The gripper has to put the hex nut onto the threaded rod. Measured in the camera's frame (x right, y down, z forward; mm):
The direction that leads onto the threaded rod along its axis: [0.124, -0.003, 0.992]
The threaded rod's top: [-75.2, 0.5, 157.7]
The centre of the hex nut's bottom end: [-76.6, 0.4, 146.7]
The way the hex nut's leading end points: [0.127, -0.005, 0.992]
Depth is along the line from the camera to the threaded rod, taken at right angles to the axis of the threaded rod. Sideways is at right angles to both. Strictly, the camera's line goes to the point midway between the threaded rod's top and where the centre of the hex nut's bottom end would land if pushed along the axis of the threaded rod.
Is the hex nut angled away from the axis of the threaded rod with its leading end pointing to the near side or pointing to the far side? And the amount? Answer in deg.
near side, 0.2 degrees

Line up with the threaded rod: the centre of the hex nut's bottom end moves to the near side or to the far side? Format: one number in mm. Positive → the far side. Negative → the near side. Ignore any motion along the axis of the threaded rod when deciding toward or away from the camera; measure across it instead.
0

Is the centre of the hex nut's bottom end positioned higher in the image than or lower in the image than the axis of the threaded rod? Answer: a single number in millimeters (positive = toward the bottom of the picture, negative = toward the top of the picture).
0
